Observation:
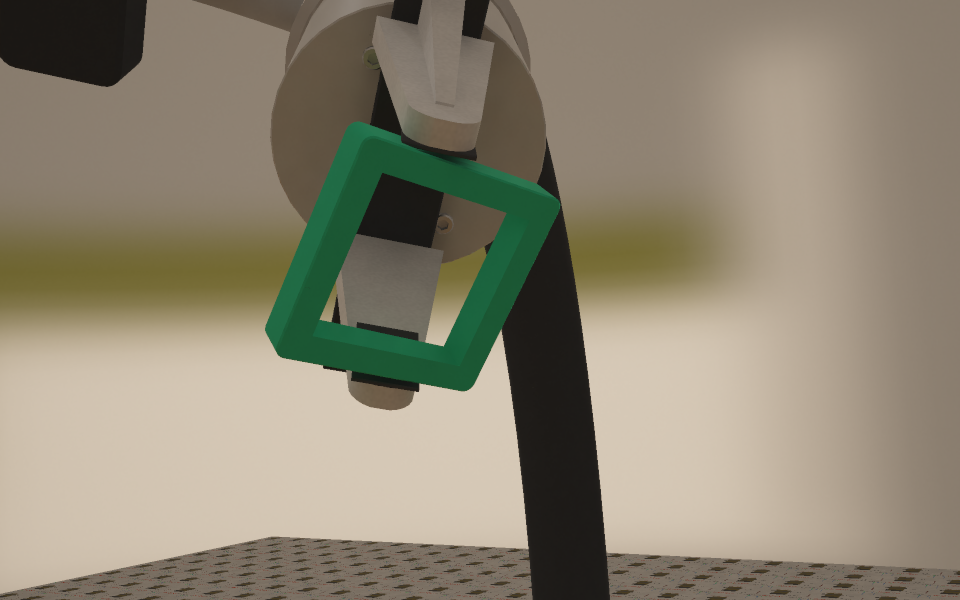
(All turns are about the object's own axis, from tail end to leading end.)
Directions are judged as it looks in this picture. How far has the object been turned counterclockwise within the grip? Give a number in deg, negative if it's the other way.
-13.2

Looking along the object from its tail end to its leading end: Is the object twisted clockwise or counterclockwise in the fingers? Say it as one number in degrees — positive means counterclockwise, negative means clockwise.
13.2

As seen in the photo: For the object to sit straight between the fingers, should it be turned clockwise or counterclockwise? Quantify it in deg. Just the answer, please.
Counterclockwise, 13.2°

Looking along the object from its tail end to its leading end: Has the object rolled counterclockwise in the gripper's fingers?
Yes
